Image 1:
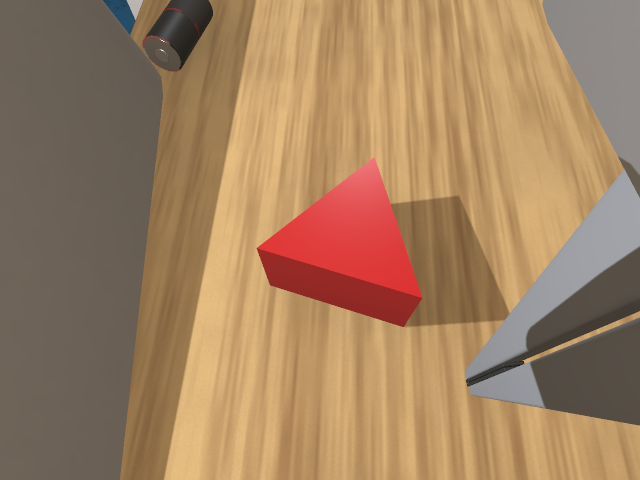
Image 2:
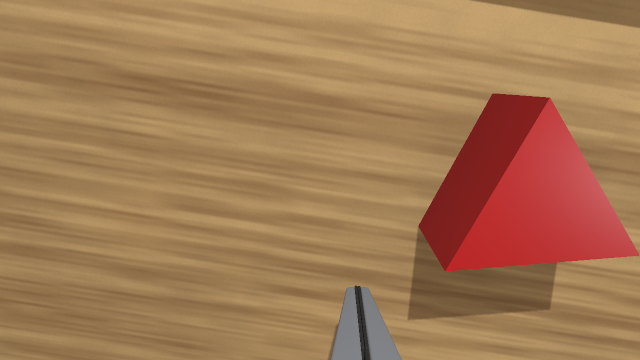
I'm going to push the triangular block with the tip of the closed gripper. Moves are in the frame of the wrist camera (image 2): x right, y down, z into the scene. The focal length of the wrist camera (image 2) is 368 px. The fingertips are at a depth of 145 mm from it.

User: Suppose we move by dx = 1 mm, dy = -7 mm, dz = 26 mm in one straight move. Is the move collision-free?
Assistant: Yes.
